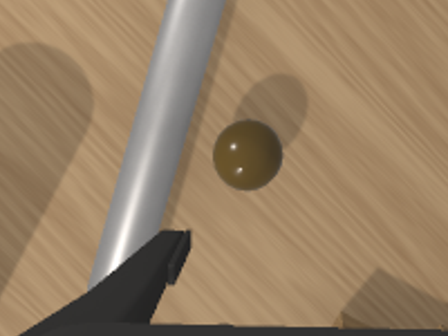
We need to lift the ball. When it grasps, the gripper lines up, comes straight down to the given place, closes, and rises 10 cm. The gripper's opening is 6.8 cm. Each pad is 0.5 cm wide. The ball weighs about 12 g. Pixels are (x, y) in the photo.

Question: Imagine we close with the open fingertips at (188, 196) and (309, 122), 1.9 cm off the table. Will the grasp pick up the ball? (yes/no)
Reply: yes
